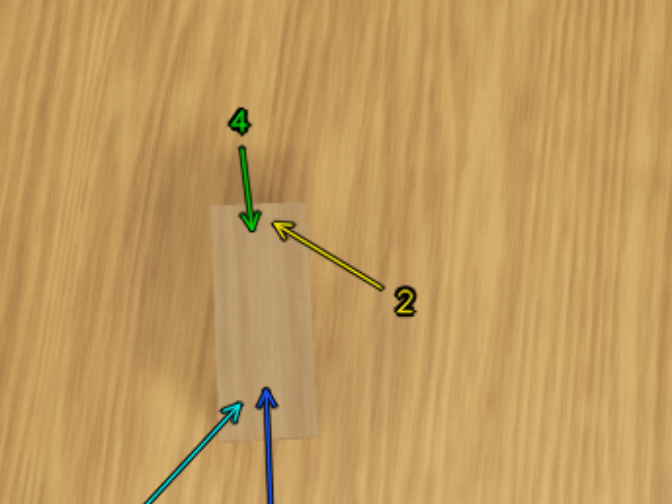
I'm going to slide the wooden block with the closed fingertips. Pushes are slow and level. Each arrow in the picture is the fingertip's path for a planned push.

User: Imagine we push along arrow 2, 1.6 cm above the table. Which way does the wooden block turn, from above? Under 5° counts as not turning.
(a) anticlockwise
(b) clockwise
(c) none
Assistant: a
